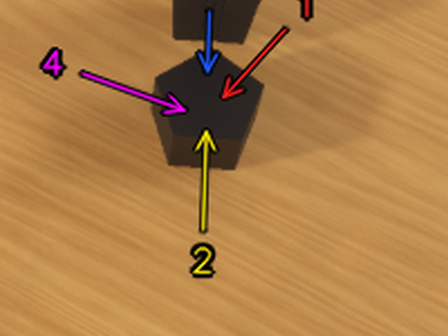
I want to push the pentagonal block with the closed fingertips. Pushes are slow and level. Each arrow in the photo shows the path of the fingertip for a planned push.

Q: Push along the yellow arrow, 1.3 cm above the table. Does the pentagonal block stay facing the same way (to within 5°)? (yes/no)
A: yes
